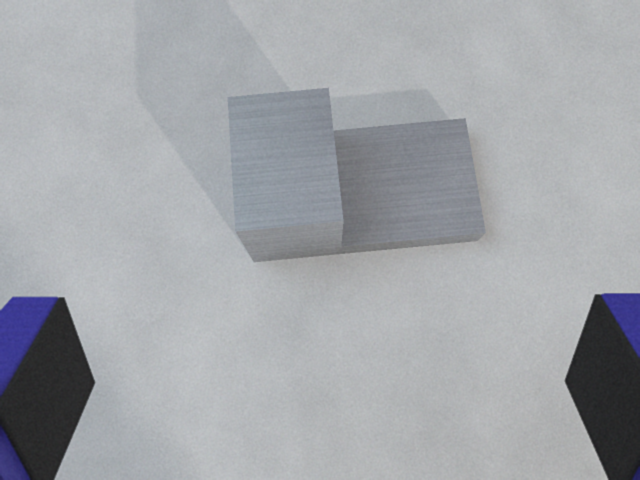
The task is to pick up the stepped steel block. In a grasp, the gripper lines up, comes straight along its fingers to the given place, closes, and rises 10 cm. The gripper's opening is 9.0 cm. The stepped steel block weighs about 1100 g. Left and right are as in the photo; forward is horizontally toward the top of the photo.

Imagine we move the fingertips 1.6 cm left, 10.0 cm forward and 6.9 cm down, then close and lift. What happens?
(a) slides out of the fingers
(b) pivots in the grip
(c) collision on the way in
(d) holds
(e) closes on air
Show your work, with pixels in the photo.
Open fingertips: (151, 64) and (412, 61)
Their height above the table: 6.8 cm
Way in: clear.
Between the pads: nothing. They close 1.2 cm to the side of it.
Answer: e

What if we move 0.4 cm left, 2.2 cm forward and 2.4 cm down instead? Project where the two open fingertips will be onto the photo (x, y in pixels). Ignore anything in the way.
(117, 253) and (504, 250)

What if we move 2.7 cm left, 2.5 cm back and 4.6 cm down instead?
(42, 457) and (402, 456)

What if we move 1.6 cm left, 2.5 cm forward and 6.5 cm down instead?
(129, 275) and (425, 274)

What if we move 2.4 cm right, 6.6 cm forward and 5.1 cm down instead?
(257, 130) and (559, 127)

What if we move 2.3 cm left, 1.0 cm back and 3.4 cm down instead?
(40, 397) and (420, 396)
